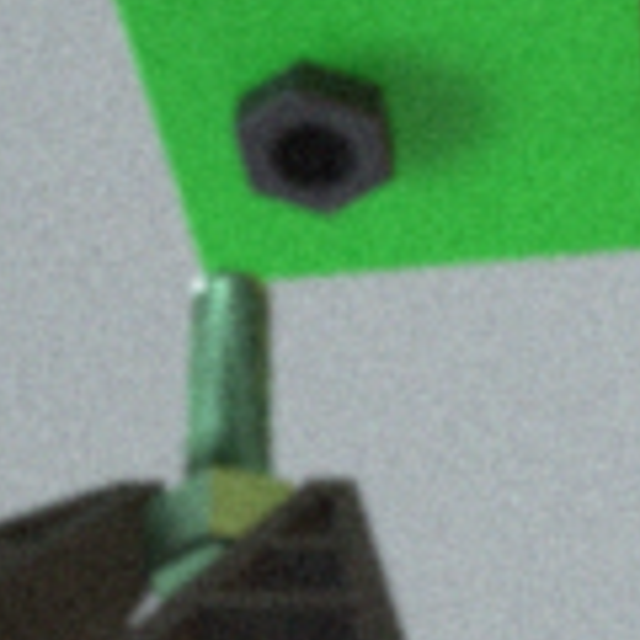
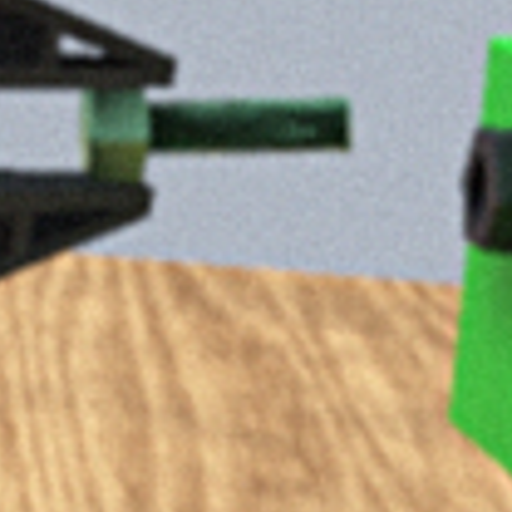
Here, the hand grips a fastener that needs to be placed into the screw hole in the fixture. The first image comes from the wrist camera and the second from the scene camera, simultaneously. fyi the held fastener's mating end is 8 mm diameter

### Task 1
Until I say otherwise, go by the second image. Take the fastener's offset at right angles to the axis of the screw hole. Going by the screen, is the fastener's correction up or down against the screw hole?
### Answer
The correction is down on the screen.
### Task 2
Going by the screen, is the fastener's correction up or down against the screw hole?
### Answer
The correction is down on the screen.
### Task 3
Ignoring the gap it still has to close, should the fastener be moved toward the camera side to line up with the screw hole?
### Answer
Yes
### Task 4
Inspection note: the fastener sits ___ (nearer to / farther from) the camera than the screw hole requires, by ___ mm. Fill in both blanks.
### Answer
Farther from, 1.4 mm
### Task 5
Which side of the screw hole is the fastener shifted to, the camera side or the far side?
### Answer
The far side, 1.4 mm.
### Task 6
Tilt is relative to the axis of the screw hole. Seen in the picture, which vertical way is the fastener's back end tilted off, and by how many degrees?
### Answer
Down, 5°
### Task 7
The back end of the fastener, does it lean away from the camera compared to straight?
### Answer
Yes
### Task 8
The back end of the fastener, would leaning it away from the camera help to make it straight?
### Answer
No
